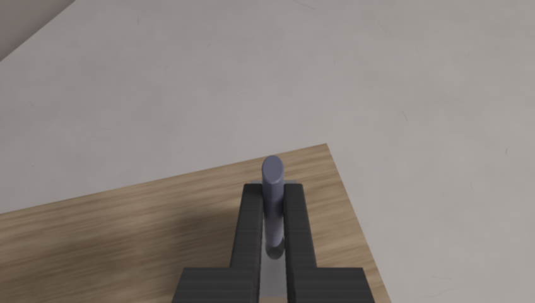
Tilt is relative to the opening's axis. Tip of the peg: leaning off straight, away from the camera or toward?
Toward

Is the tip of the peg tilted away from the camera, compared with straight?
No

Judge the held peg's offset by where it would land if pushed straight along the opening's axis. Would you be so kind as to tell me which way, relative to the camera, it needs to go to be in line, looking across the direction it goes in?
Away from the camera

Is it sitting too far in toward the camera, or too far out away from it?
Too far in toward the camera
